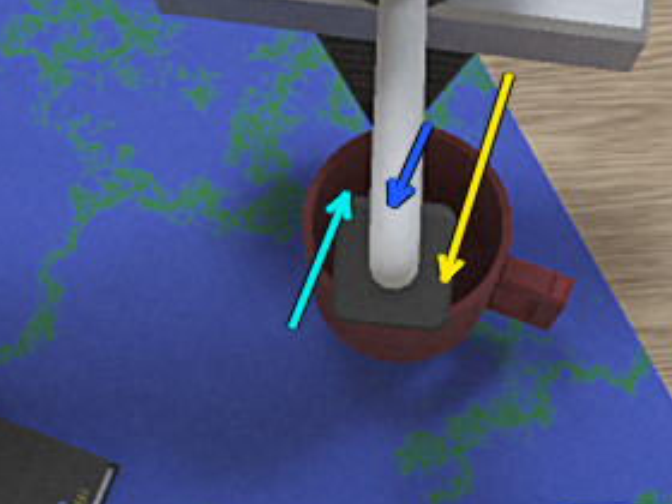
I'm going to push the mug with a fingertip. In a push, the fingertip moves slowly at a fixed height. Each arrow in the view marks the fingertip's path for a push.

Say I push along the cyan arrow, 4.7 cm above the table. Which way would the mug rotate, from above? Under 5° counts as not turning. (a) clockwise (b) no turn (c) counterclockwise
a
